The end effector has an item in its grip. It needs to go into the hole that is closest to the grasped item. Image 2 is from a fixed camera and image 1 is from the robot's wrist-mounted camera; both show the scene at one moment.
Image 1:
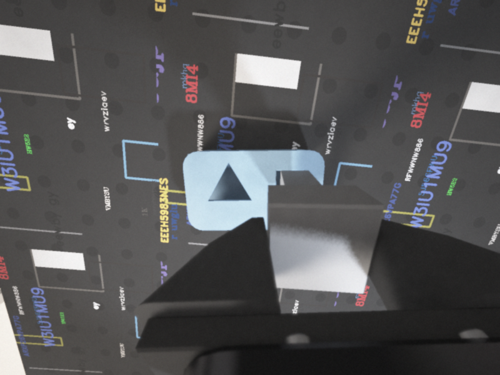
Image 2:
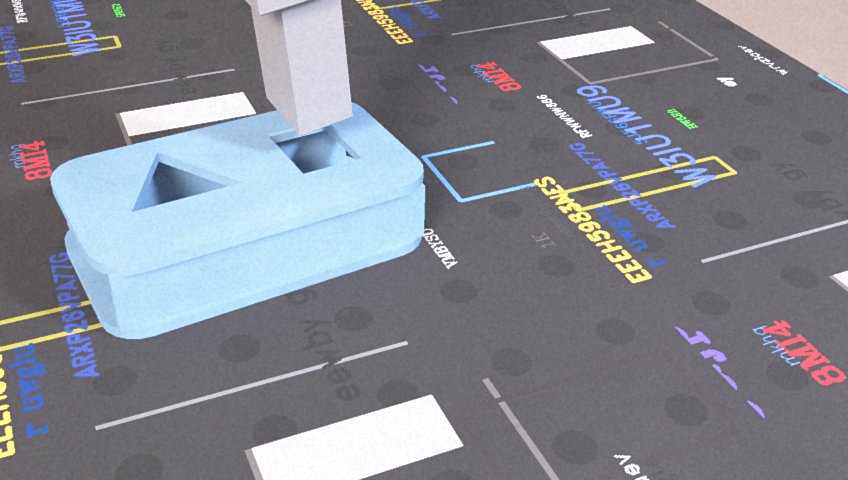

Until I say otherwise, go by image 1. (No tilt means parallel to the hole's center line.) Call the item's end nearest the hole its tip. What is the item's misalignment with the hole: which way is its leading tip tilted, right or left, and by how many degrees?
Right, 6 degrees
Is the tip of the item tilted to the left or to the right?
The tip is tilted to the right.
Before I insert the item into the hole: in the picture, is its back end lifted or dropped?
Dropped
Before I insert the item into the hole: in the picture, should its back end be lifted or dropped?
Lifted
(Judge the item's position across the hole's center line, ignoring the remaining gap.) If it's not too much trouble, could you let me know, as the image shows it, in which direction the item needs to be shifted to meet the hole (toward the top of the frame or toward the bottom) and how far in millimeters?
Toward the bottom of the frame, 3.4 mm
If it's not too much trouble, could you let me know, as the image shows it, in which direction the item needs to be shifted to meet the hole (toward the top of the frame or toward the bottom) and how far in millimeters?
Toward the bottom of the frame, 3.4 mm
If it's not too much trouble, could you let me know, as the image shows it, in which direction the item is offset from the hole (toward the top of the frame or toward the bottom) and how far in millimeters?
Toward the top of the frame, 3.4 mm
